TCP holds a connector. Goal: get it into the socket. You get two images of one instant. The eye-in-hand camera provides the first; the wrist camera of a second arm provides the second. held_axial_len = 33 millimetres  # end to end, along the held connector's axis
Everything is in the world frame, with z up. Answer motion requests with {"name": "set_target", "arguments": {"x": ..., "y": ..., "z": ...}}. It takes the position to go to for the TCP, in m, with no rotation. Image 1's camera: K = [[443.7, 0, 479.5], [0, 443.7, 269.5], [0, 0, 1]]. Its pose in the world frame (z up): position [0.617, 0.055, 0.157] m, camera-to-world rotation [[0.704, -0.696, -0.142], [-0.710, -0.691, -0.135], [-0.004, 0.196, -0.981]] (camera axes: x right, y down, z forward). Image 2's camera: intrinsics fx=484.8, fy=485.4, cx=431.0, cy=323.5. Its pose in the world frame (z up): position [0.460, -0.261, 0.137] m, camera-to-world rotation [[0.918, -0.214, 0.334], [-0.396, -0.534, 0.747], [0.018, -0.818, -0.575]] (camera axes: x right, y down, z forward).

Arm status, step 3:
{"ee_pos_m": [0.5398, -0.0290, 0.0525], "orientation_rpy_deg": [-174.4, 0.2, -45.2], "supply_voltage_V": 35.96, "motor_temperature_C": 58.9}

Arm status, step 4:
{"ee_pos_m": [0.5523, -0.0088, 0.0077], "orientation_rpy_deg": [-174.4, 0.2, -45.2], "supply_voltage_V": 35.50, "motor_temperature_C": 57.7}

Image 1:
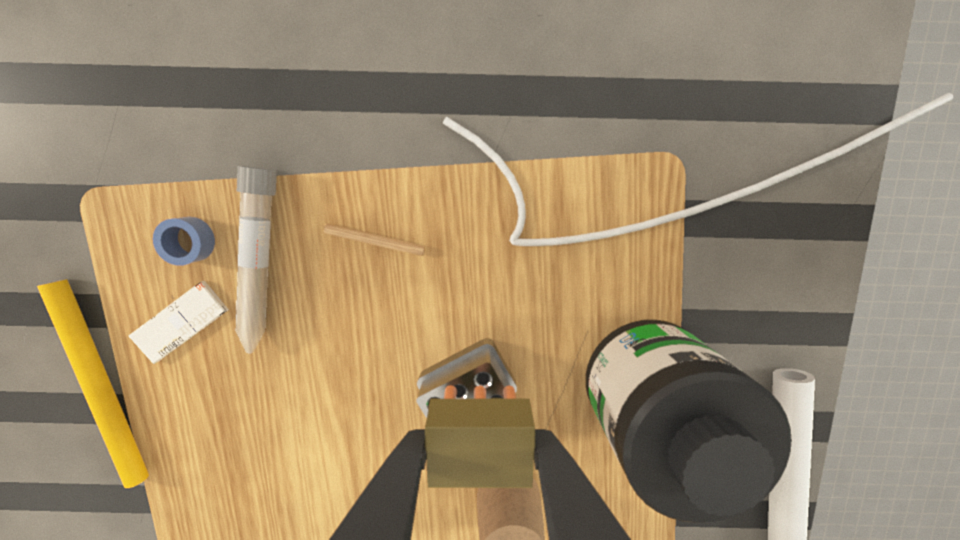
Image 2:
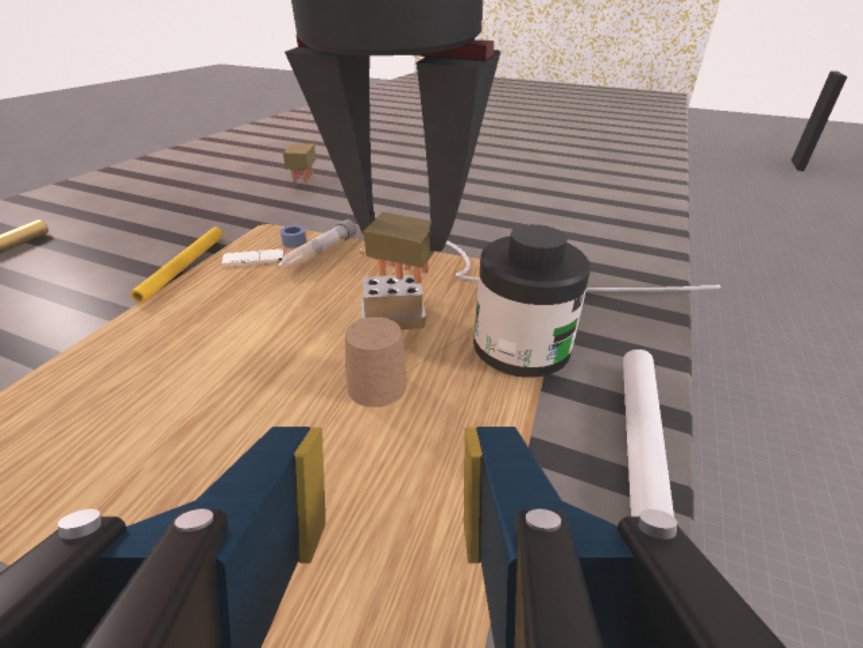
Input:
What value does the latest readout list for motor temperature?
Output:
57.7 C
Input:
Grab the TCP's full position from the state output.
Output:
[0.5523, -0.0088, 0.0077]
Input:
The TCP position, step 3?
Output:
[0.5398, -0.0290, 0.0525]
